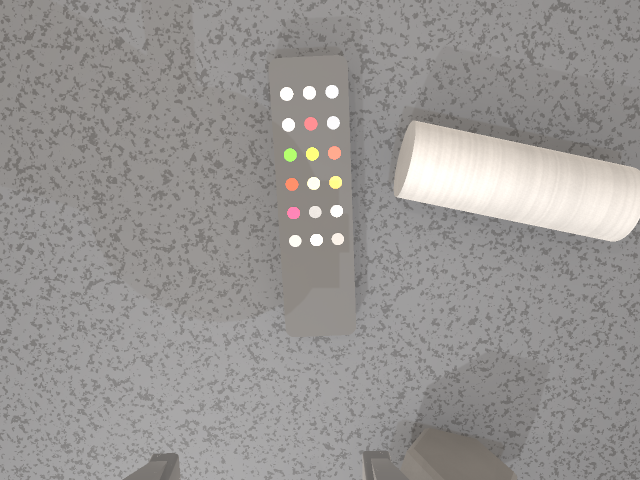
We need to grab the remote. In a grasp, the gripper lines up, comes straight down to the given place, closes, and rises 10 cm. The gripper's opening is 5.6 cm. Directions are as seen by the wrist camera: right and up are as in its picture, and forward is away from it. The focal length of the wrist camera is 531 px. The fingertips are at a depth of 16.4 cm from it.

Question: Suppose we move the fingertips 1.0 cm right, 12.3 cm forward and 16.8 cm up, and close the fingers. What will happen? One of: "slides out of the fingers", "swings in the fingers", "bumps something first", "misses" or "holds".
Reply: holds
